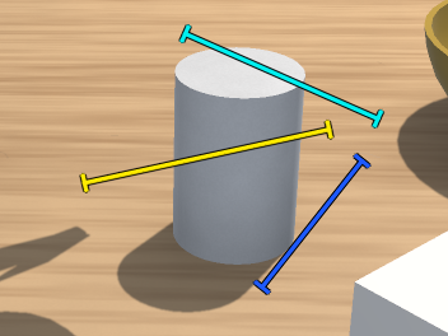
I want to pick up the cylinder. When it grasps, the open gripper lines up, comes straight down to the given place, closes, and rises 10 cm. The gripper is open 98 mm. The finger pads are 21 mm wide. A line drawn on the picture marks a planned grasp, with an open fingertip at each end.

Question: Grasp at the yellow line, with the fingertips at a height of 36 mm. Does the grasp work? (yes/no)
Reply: yes
